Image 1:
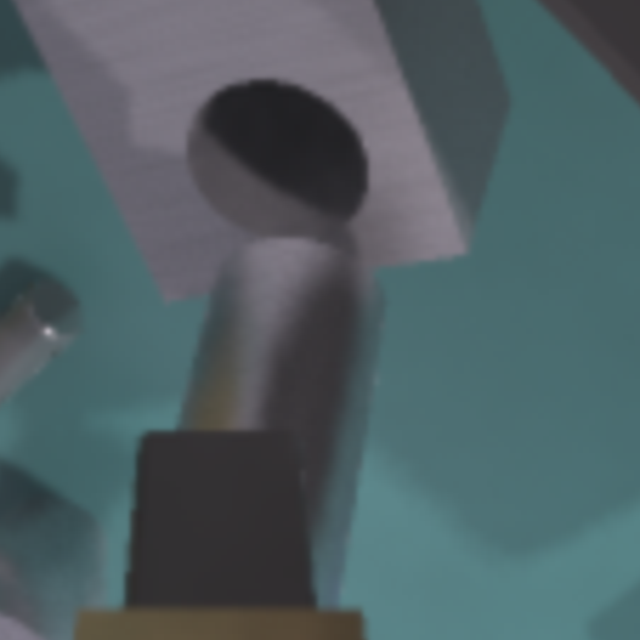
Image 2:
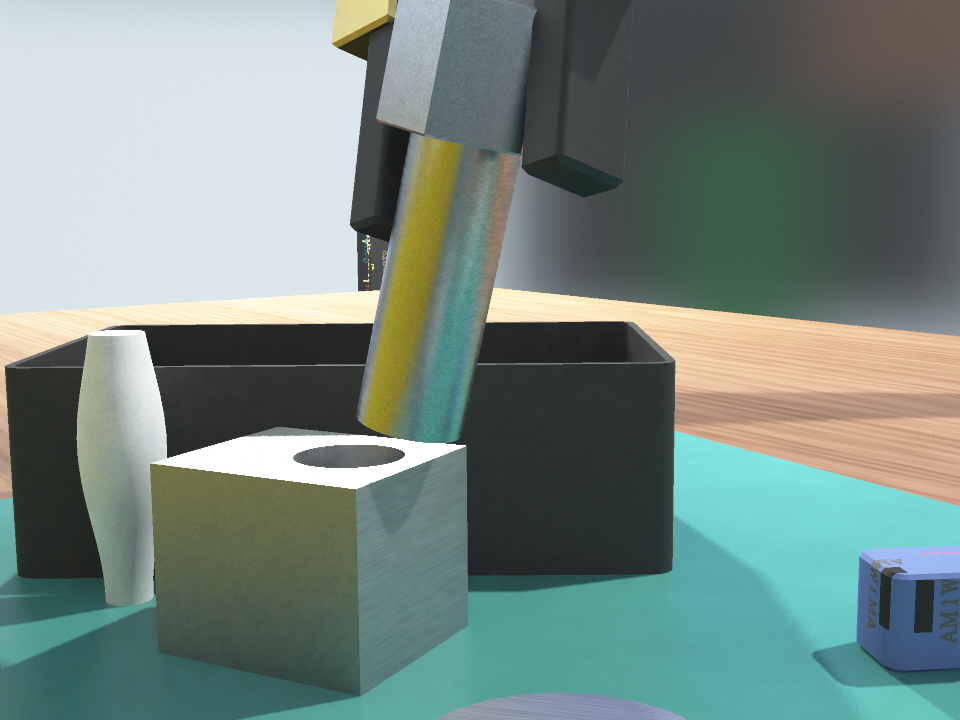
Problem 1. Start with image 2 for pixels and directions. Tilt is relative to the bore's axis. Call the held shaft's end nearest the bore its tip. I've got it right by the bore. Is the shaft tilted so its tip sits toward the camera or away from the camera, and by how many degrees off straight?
Tip away from the camera, 7°
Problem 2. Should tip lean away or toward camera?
toward
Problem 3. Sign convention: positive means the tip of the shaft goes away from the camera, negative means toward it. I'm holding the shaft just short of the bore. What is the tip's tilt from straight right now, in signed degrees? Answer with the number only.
7
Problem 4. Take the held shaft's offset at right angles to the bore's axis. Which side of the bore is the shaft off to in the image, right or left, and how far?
Right, 13.3 mm
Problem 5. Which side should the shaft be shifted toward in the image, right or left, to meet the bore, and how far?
Left, 13.3 mm
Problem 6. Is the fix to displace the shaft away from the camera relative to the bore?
Yes
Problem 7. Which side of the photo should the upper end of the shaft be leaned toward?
The left.
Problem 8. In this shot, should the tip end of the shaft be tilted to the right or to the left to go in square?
It should be tilted to the right.
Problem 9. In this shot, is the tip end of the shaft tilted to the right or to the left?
It's tilted to the left.
